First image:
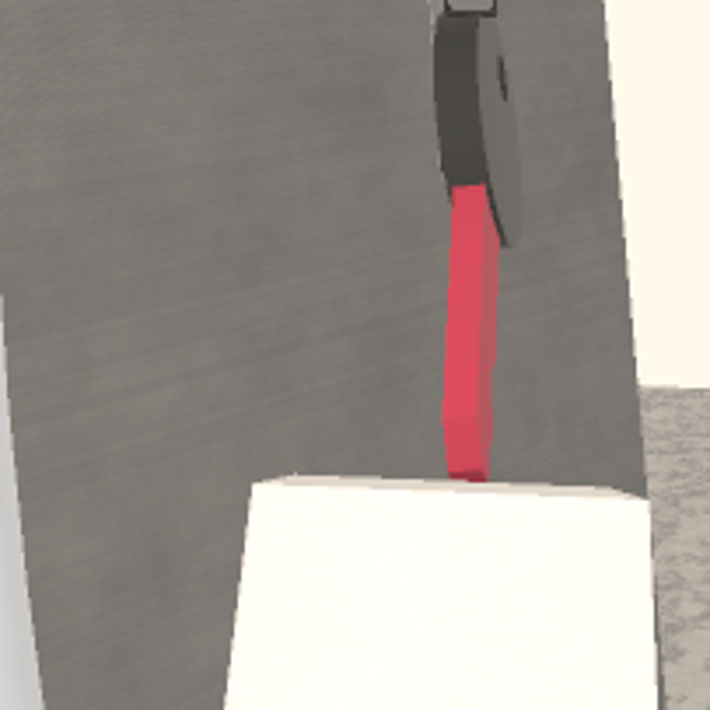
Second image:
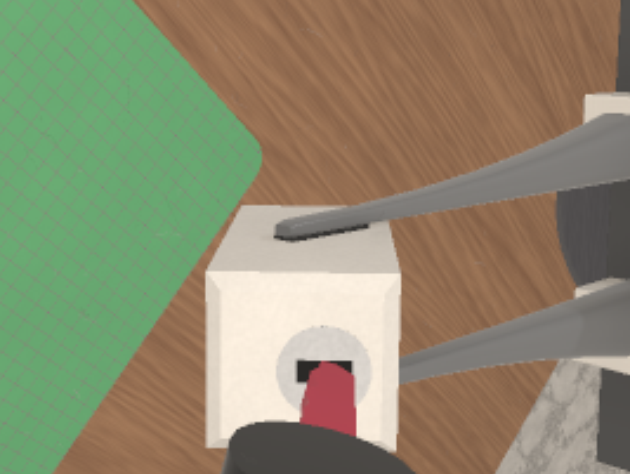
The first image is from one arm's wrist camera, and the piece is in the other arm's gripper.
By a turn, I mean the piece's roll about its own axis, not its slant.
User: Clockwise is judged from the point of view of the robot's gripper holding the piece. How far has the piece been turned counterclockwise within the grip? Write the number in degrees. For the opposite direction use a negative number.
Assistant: -14
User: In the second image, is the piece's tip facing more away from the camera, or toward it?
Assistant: Away
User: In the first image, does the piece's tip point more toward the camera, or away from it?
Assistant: Toward
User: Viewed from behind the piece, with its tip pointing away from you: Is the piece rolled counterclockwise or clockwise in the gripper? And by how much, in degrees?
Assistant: Clockwise, 14°
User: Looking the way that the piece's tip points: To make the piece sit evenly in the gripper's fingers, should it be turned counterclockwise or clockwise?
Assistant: Counterclockwise
